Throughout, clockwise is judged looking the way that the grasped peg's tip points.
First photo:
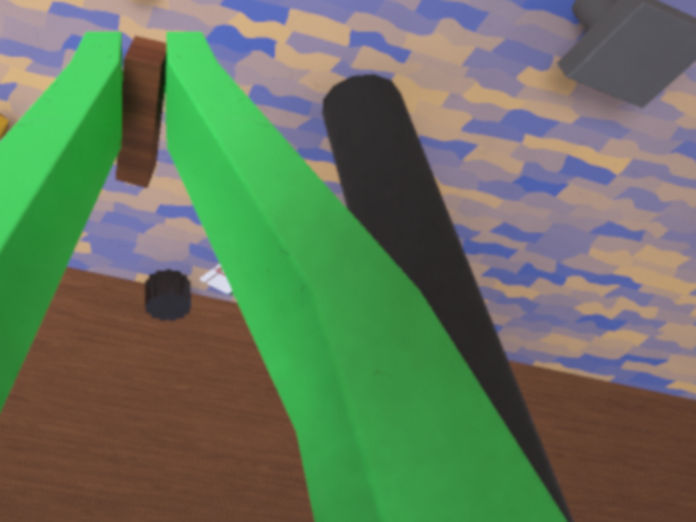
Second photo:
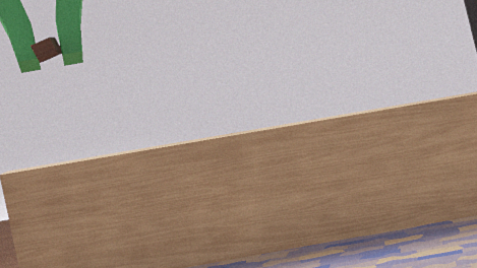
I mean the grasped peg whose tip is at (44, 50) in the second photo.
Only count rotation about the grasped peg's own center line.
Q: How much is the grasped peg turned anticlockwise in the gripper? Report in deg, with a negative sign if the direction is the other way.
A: -16
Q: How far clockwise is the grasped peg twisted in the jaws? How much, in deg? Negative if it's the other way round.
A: 16
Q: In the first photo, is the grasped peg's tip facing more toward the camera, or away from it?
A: away
